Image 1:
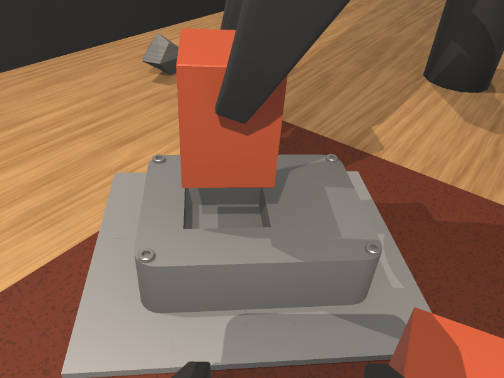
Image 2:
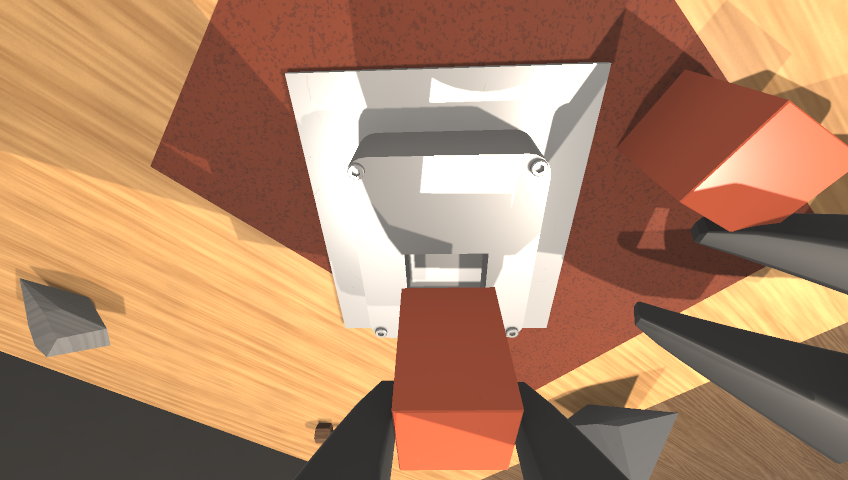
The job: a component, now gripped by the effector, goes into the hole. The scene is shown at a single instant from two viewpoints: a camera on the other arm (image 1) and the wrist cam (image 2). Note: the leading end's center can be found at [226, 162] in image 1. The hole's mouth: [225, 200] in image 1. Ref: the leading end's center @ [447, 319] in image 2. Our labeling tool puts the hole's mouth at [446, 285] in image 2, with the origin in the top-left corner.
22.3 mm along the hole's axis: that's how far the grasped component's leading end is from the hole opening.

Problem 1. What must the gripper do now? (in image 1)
It's lined up and straight, so slide it straight in.

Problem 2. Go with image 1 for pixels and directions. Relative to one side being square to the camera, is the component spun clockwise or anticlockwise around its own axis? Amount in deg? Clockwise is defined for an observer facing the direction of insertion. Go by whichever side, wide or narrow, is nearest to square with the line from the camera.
Anticlockwise, 3°
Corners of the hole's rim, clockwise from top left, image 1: [185, 177], [260, 177], [270, 227], [183, 229]
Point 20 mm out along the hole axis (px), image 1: [226, 166]
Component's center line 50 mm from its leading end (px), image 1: [230, 54]
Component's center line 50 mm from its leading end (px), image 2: [454, 433]
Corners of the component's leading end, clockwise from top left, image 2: [402, 288], [493, 287], [486, 345], [407, 346]
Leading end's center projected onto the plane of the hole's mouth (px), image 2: [446, 285]
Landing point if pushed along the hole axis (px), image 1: [225, 200]
